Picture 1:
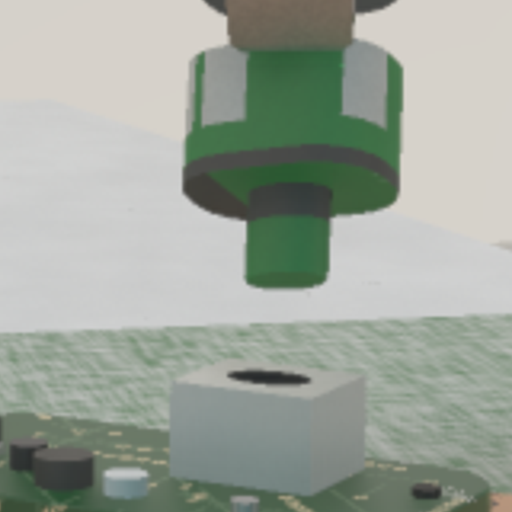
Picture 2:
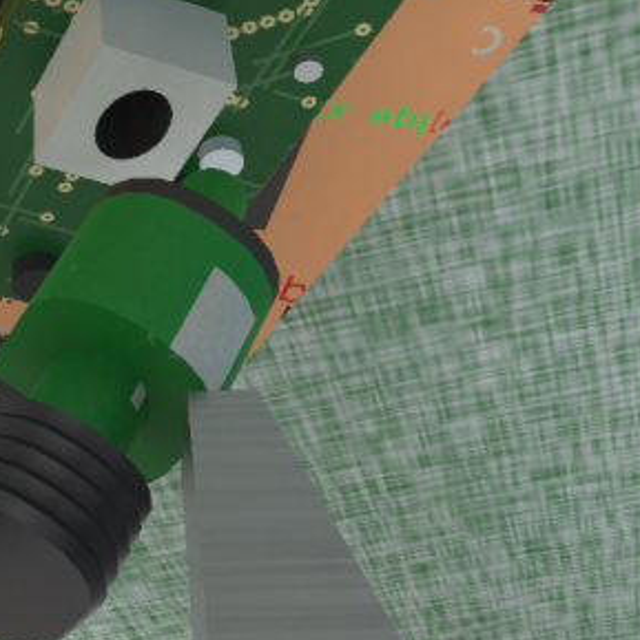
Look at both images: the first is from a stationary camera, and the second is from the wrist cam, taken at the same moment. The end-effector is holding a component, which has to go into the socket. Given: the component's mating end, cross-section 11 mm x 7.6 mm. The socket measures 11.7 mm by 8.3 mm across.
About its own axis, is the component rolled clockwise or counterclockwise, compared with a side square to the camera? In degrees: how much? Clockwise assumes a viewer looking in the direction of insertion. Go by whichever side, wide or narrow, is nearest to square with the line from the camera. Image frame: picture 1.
clockwise, 24°
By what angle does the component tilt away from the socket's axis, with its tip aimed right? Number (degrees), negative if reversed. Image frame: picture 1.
-2
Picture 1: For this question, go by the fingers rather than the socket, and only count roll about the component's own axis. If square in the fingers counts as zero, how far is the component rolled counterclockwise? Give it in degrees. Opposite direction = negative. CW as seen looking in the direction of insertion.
-23
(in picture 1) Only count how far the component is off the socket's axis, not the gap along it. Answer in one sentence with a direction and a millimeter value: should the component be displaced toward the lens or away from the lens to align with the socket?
It should be displaced 7.6 mm away from the lens.
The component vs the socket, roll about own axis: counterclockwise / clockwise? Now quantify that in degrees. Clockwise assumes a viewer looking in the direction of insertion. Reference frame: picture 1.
counterclockwise, 2°
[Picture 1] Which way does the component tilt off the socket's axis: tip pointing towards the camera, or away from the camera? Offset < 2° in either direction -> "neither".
towards
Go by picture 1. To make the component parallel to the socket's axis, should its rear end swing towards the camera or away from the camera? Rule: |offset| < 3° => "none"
towards
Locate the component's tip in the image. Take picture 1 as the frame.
(285, 281)
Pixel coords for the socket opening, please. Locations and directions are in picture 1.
(269, 377)
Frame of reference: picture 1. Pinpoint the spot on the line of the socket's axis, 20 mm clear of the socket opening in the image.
(272, 222)
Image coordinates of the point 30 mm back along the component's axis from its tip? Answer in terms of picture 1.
(296, 54)
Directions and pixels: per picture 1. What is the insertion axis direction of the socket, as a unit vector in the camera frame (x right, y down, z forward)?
[-0.02, 0.96, 0.28]
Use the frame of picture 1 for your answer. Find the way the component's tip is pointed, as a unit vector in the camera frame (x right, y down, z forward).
[-0.04, 0.98, -0.21]
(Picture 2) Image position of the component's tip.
(211, 200)
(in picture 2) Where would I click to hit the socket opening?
(133, 125)
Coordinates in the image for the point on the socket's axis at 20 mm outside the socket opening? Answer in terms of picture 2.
(144, 258)
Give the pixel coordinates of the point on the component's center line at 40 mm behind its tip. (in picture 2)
(34, 499)
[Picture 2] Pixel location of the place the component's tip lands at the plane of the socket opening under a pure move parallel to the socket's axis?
(199, 110)
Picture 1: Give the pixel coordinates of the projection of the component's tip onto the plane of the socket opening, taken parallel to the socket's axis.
(284, 390)
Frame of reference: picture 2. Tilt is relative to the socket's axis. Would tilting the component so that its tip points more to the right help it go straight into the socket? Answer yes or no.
no
